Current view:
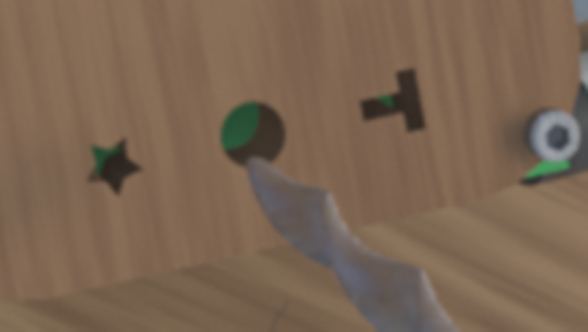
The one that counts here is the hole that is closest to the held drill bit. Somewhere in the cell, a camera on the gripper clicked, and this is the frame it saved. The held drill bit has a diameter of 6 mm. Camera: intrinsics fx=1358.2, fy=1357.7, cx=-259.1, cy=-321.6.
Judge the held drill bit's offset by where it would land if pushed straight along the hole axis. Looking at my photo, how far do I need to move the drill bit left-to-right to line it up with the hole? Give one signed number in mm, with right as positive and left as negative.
+3.8 mm

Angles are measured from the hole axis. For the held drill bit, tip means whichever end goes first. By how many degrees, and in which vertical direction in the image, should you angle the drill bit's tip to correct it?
3° down
